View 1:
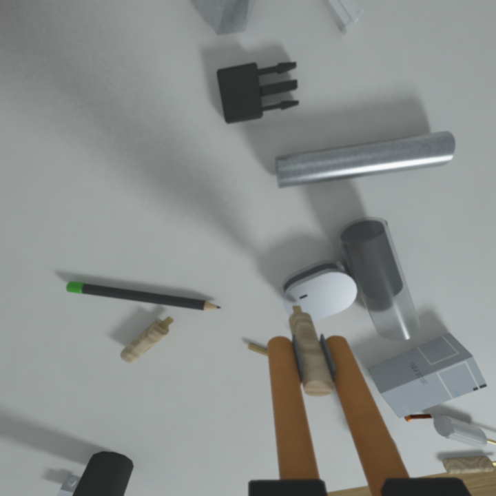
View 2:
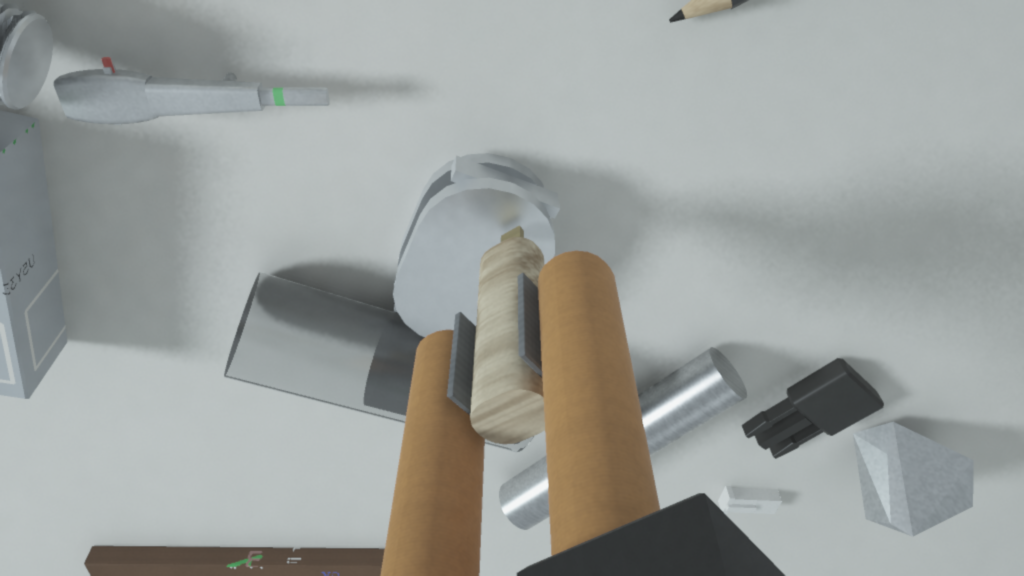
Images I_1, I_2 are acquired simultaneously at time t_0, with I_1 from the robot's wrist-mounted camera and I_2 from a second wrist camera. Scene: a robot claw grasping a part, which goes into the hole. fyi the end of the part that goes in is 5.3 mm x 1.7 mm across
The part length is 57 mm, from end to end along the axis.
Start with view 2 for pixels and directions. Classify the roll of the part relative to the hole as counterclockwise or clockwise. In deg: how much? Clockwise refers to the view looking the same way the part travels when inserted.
clockwise, 33°
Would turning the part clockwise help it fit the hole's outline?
No.
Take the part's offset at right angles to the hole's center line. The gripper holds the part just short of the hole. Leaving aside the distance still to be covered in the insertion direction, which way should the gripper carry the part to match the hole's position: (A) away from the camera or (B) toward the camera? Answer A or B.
A
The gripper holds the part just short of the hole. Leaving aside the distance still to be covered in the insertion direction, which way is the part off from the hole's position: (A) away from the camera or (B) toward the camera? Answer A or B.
B
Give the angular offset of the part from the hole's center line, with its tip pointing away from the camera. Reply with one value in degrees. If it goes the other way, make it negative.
1
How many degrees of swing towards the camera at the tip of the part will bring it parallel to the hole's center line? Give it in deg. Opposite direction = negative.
1
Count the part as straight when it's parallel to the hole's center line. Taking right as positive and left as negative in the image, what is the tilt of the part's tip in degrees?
2°
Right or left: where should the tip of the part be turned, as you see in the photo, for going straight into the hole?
left
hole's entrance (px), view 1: (303, 296)
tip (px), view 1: (296, 306)
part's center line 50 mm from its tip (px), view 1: (315, 374)
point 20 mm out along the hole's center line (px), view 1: (310, 317)
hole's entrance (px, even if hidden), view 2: (512, 255)
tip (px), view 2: (512, 232)
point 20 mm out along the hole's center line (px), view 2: (516, 308)
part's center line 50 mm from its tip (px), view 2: (512, 386)
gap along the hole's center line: 2.1 mm
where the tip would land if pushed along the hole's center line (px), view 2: (511, 227)
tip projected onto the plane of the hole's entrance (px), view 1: (295, 304)
